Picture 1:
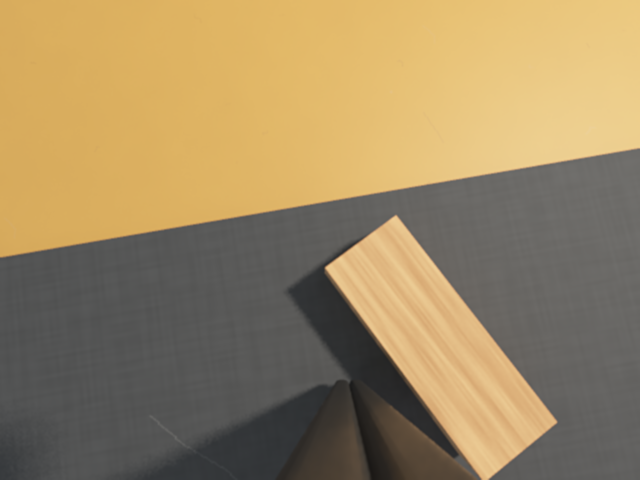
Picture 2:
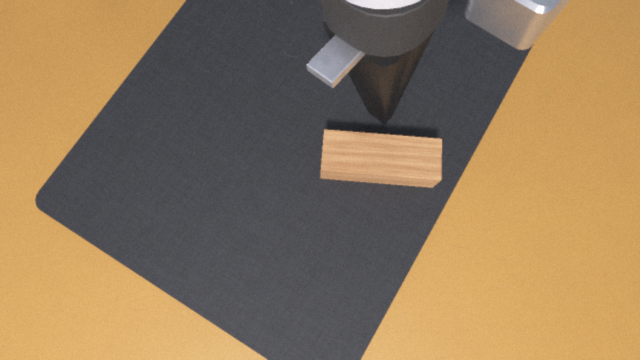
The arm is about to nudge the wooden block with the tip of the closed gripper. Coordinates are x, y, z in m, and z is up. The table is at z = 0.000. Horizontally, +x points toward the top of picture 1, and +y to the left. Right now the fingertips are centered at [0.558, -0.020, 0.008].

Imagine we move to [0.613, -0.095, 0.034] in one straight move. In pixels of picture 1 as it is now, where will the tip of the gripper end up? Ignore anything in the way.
[586, 238]

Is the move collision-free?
No

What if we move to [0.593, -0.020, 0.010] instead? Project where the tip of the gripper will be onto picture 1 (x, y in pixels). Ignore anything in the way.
[348, 302]

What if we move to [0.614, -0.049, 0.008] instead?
[421, 247]
